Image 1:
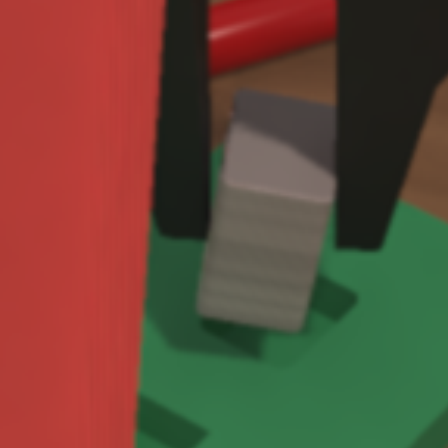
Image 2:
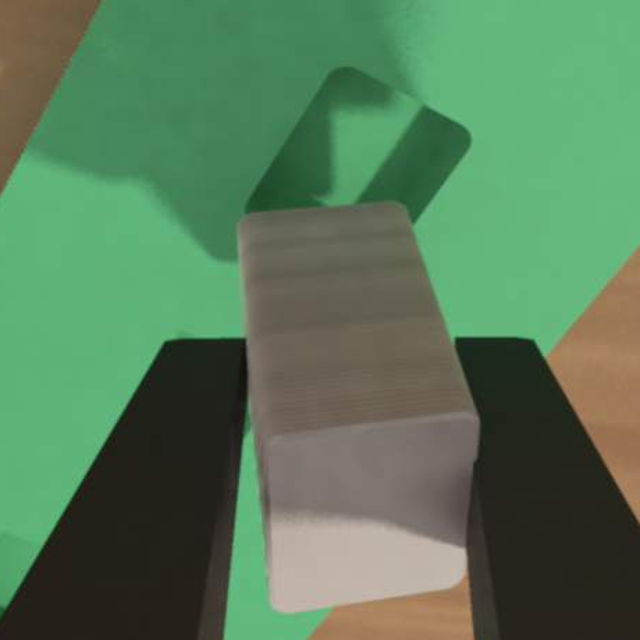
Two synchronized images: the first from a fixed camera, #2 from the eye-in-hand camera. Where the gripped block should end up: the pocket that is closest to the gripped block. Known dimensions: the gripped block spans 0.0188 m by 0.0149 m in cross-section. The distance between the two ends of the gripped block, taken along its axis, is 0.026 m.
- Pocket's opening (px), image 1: [279, 310]
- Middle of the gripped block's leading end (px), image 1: [255, 276]
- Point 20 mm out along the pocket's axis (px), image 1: [284, 206]
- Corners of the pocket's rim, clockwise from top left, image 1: [194, 325], [275, 251], [364, 296], [284, 373]
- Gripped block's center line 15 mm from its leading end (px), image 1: [271, 200]
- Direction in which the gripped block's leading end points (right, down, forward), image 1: [-0.19, 0.64, 0.75]
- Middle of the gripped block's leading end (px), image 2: [323, 289]
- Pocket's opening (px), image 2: [357, 175]
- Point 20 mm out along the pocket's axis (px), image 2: [364, 299]
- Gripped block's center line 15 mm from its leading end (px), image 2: [348, 409]
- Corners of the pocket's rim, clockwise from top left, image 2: [338, 58], [479, 134], [373, 280], [237, 216]
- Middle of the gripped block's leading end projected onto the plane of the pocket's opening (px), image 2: [323, 222]
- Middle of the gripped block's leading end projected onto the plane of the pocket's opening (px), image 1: [252, 334]
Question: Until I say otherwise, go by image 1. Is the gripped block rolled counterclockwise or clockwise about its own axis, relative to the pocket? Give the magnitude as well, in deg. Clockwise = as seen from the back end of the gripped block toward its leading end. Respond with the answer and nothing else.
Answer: 31° counterclockwise
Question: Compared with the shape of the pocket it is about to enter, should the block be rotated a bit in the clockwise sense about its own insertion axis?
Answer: Yes
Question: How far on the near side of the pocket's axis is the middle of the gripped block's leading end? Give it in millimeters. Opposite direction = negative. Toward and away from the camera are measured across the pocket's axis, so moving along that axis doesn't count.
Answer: +5.1
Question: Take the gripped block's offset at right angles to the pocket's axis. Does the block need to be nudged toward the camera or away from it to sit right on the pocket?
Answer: Away from it
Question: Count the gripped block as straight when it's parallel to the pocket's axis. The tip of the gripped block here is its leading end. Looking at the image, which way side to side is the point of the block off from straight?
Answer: Left
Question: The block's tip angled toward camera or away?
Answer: away
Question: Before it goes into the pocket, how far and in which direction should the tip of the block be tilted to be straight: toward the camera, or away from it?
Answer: 3° toward the camera
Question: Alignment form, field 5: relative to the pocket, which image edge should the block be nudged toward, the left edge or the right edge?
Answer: Right edge
